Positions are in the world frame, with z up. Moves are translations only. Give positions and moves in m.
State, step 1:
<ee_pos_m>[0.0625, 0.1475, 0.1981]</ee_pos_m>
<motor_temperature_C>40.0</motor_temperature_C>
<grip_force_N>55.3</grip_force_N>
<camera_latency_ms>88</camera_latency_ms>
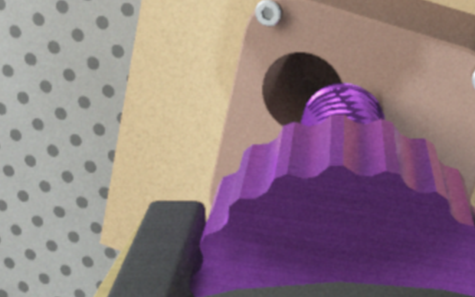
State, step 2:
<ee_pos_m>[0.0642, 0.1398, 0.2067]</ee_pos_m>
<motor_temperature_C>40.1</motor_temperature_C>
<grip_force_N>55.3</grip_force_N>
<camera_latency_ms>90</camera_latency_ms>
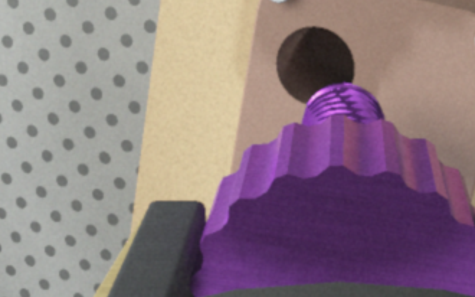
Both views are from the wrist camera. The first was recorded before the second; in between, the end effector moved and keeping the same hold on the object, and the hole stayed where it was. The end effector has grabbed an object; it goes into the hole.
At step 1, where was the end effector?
[0.0625, 0.1475, 0.1981]
